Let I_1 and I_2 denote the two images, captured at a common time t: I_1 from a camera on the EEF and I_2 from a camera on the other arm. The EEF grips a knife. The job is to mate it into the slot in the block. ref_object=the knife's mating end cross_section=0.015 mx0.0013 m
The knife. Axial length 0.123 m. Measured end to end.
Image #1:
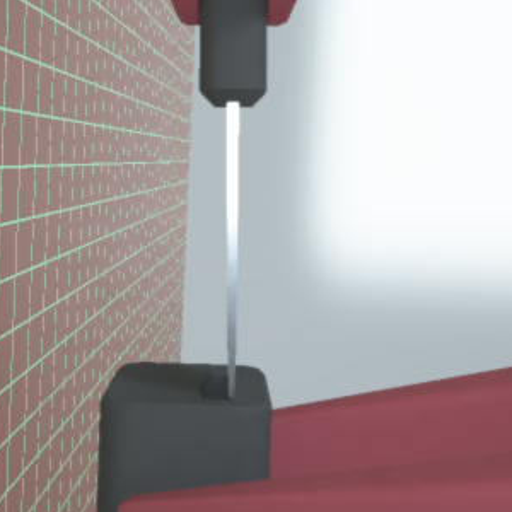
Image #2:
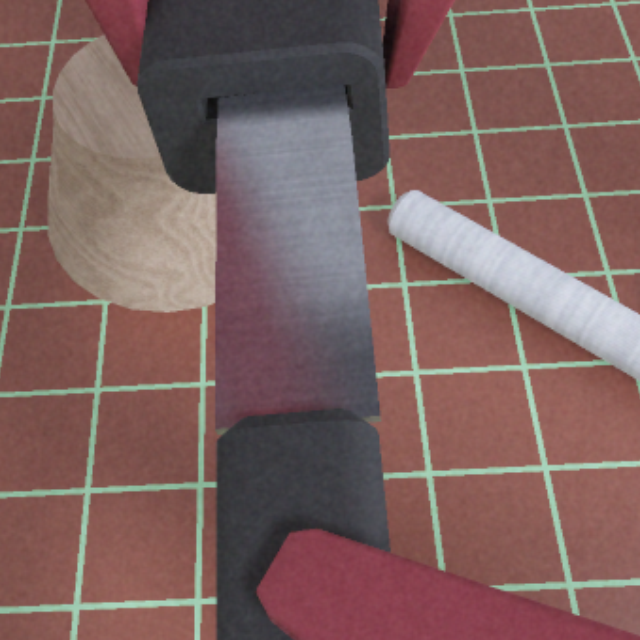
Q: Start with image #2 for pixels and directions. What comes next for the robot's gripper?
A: Swing the knife's back end 2.2° left, pivoting on its tip. Shift the knife 2.5 mm away from the camera. Then push it straight in.

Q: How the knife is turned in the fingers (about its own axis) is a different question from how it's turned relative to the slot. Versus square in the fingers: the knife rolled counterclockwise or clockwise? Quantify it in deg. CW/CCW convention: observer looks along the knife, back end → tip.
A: 0.0°
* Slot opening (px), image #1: (215, 384)
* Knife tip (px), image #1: (231, 384)
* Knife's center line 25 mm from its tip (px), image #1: (232, 216)
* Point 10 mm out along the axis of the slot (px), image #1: (217, 317)
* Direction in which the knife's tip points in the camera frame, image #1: [0.00, 1.00, 0.02]
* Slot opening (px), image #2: (274, 105)
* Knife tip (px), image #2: (281, 92)
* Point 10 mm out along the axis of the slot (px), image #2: (274, 170)
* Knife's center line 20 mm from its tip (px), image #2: (288, 233)
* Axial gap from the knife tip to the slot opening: 0.4 mm
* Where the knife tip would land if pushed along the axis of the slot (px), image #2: (281, 90)
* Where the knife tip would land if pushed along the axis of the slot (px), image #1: (231, 386)

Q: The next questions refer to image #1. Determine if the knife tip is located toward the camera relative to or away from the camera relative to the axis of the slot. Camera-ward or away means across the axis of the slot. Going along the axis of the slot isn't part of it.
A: Toward

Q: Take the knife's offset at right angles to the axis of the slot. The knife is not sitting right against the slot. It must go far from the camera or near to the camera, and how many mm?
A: Far from the camera, by 1.1 mm.

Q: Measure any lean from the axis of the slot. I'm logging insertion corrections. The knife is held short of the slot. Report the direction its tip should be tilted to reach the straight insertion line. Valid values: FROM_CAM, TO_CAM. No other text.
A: TO_CAM

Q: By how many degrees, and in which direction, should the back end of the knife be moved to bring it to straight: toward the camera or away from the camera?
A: 2.0°, away from the camera
